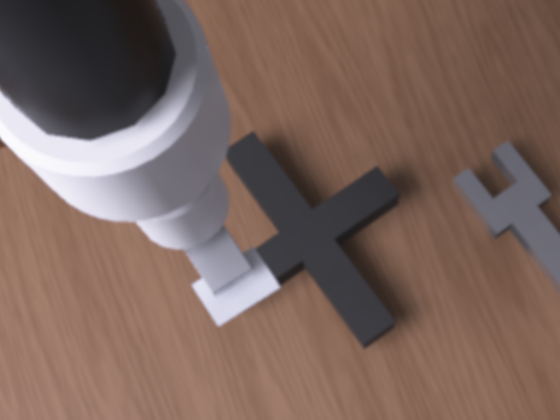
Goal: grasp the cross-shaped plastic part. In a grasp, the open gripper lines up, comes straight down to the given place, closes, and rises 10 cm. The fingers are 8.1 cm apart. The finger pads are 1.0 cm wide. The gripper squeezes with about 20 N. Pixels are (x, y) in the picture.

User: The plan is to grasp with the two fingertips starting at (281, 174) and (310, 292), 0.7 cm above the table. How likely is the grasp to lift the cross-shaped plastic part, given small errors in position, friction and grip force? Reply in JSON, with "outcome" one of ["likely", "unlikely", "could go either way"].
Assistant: {"outcome": "unlikely"}
